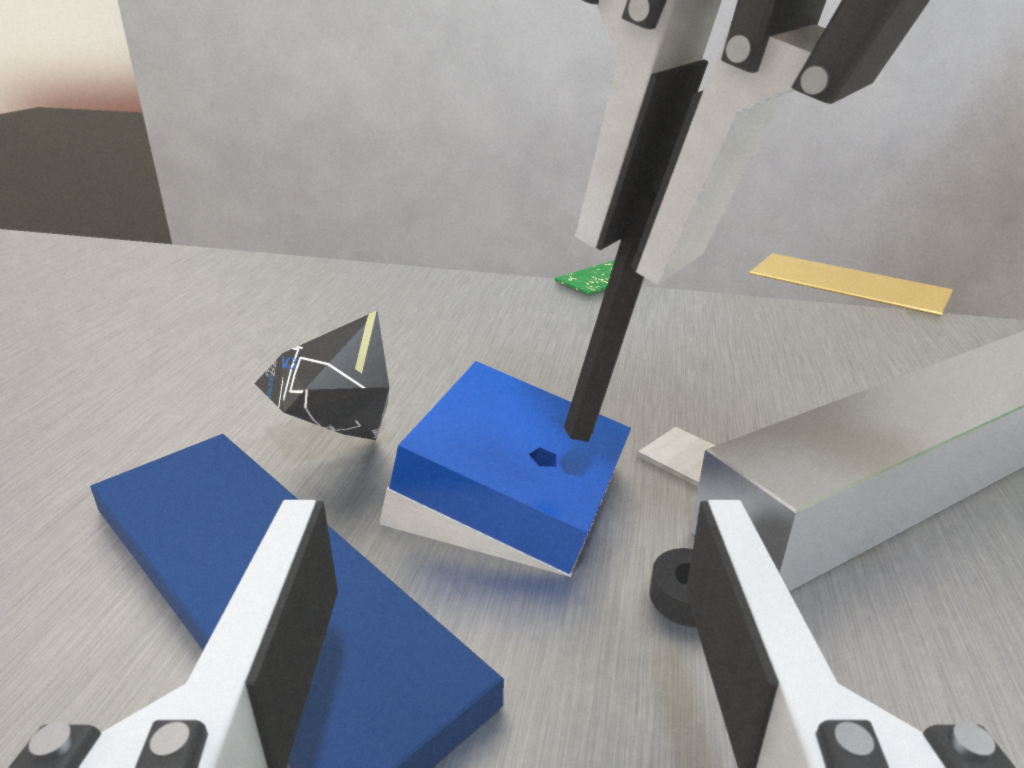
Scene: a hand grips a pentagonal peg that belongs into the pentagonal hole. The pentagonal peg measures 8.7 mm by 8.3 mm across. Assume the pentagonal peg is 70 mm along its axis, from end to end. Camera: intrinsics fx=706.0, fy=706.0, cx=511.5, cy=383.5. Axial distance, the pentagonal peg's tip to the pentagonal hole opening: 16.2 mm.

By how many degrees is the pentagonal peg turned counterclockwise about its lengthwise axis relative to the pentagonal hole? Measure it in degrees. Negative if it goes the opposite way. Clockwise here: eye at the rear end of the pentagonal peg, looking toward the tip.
-17
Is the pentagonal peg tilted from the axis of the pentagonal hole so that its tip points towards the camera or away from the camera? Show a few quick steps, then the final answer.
If it were straight, the pentagonal peg would be seen about 55° from end-on
It's seen about 57° from end-on
Its rear end leans 57 - 55 = 2° away from the camera, so its tip points towards the camera
So: Towards
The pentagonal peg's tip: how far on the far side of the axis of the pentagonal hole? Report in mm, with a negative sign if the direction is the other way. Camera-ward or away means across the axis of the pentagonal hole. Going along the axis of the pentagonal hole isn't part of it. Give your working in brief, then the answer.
Tip at (578, 433), pentagonal hole at (544, 457)
Gap along the axis ≈ 16.2 mm
Pushed straight in, it lands at (562, 474)
Its miss has a component of 9.0 px towards the camera
Scale that way ≈ 2.04 px/mm
Offset = 9.0 / 2.04 = 4.4 mm
So: -4.4
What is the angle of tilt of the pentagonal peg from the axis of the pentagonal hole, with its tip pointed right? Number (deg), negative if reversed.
+3
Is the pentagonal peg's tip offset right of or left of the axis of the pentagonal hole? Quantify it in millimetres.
6.9 mm right
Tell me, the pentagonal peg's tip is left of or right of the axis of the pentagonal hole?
Right
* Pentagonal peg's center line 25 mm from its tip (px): (602, 359)
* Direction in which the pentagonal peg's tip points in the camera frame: [-0.21, 0.83, 0.51]
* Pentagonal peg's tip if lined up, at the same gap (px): (559, 416)
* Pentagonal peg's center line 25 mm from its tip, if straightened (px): (606, 362)
